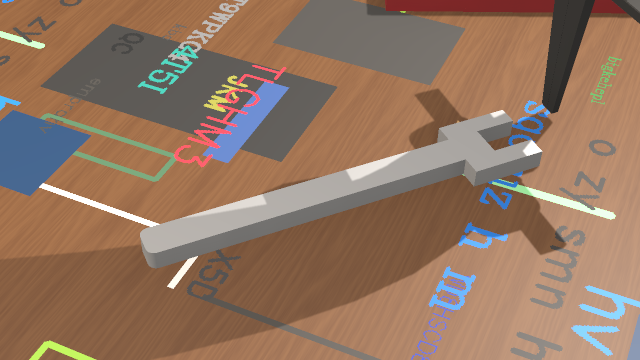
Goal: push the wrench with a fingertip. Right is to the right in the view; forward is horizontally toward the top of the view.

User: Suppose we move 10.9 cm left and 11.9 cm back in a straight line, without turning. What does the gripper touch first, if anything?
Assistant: The wrench
